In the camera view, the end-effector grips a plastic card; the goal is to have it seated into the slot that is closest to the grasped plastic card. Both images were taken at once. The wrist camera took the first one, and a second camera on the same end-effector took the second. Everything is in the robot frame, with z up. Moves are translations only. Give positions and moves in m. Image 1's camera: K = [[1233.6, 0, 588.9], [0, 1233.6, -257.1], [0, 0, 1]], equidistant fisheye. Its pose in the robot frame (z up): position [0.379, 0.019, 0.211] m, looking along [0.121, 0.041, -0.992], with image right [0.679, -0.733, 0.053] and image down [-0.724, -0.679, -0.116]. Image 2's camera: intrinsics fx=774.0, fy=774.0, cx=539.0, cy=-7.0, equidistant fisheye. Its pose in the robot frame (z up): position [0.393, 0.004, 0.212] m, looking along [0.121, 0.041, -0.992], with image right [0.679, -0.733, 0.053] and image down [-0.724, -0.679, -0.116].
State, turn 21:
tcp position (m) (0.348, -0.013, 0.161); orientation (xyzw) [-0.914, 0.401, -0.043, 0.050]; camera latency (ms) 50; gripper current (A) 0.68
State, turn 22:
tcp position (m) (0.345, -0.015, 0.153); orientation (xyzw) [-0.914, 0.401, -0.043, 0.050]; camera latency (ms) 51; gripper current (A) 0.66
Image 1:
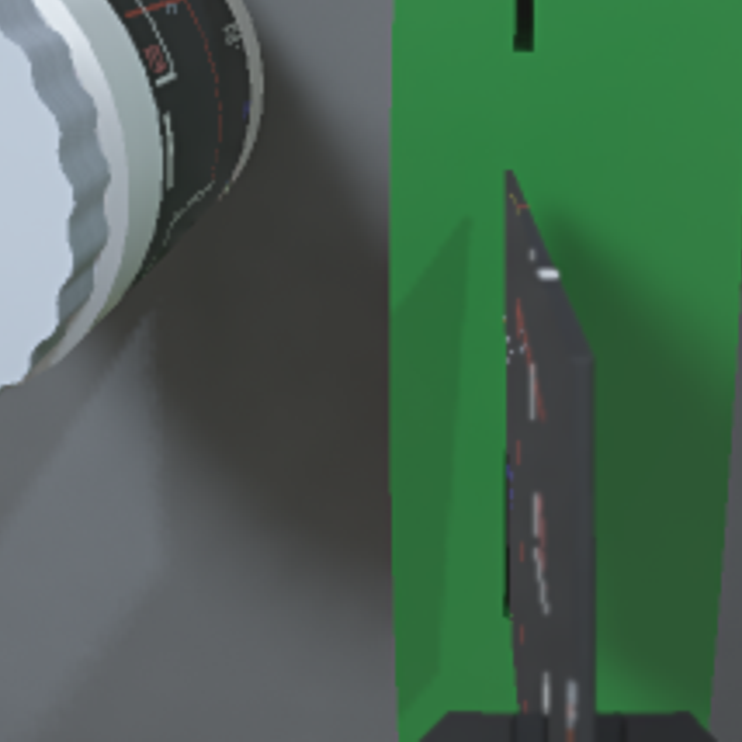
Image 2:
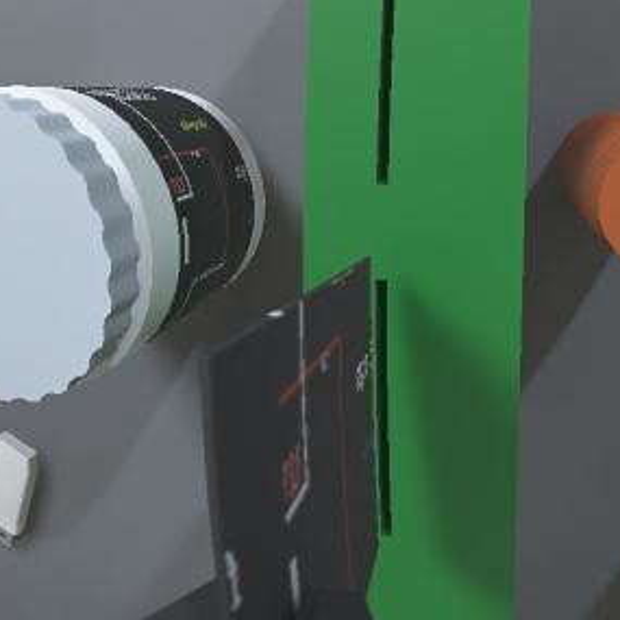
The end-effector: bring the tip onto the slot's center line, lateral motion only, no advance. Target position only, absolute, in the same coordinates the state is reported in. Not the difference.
(0.340, -0.020, 0.153)
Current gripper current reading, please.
0.66 A
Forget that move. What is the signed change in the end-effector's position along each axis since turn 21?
(-0.003, -0.002, -0.008)
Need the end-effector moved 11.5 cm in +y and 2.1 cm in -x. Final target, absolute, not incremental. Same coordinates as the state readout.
(0.324, 0.100, 0.153)
